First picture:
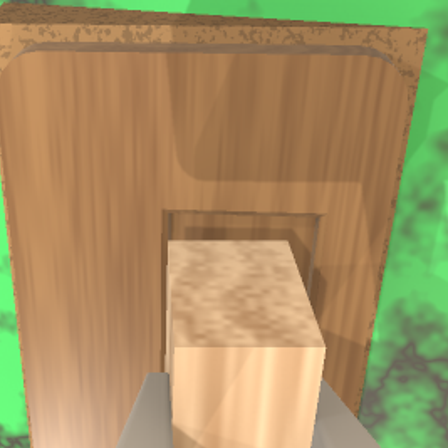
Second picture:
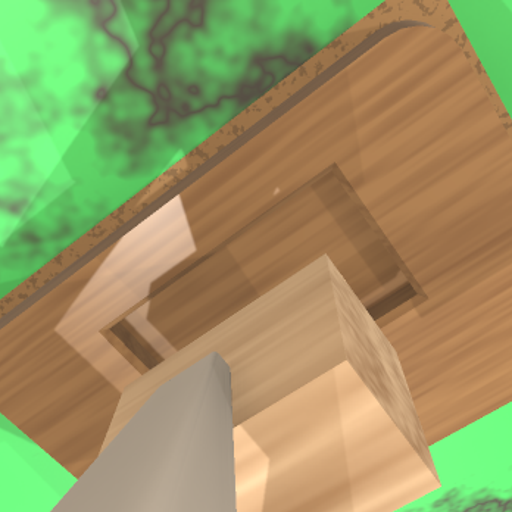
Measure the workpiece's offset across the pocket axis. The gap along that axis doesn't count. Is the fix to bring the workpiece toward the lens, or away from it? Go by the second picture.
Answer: Toward the lens, 4.9 mm.

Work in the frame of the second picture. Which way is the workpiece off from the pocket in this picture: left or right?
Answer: left

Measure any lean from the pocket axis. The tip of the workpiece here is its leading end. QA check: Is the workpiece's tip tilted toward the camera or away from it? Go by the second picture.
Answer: The tip is tilted 4.3° away from the camera.

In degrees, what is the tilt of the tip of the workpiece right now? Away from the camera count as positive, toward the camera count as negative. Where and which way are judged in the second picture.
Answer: +4.3°

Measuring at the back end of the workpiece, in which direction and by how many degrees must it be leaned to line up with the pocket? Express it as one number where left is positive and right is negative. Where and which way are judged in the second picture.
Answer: -2.8°

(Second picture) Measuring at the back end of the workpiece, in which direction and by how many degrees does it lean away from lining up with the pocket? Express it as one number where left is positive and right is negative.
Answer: +2.8°
